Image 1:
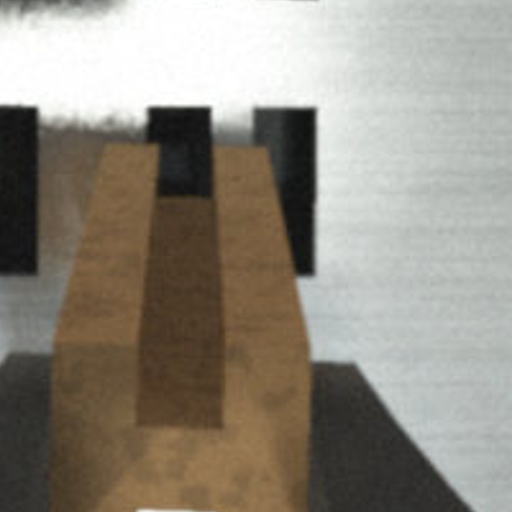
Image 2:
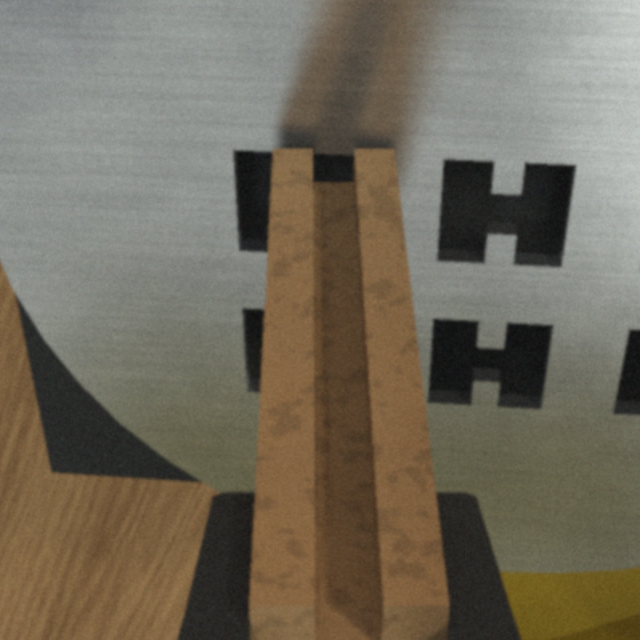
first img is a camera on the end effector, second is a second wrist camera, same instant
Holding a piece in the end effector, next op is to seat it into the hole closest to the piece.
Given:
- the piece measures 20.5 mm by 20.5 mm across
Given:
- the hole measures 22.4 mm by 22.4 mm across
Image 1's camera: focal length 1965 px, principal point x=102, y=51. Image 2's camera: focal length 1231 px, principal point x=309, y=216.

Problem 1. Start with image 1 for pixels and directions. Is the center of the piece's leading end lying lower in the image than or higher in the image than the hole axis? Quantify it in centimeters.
Lower, 0.38 cm
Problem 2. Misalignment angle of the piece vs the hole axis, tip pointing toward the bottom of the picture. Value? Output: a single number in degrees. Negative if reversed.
-4.5
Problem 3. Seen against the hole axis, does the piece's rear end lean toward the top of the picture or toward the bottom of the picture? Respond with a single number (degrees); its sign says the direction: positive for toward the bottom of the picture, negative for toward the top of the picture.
+4.5
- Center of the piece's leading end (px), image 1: x=184, y=224
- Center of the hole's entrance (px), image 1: x=231, y=191
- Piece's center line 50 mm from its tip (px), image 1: x=182, y=322
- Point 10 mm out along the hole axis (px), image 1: x=240, y=200
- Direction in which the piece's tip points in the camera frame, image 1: [0.05, -0.12, 0.99]
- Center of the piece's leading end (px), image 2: x=333, y=200
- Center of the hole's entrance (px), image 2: x=298, y=204
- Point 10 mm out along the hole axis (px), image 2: x=292, y=239
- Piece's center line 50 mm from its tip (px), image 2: x=338, y=386
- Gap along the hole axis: 0.33 cm
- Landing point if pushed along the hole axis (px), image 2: x=334, y=188
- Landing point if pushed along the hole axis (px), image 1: x=181, y=220
